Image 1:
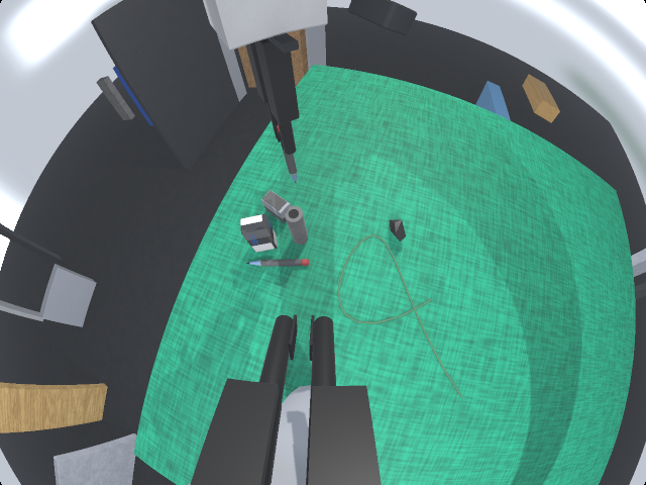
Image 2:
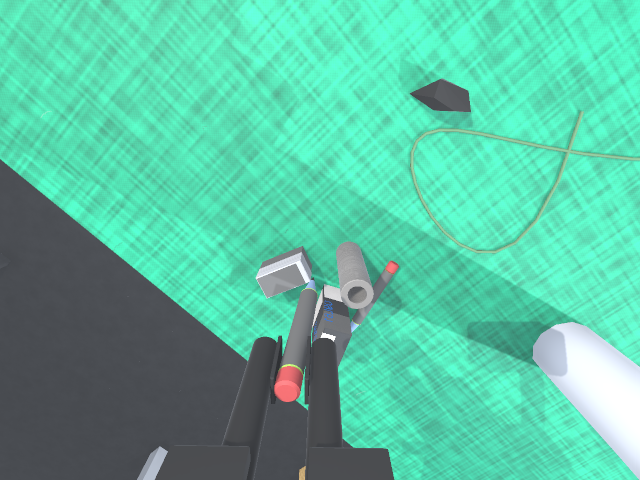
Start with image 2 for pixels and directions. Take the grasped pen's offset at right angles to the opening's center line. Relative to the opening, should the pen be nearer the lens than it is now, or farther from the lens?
Farther
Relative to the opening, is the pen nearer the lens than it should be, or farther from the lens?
Nearer
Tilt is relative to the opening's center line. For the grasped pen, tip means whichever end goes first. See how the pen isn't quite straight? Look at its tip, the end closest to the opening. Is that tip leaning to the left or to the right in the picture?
Right
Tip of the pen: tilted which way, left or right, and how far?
5° to the right
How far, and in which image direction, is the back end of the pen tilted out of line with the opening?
5° to the left
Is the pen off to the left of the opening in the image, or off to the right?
It's off to the left.
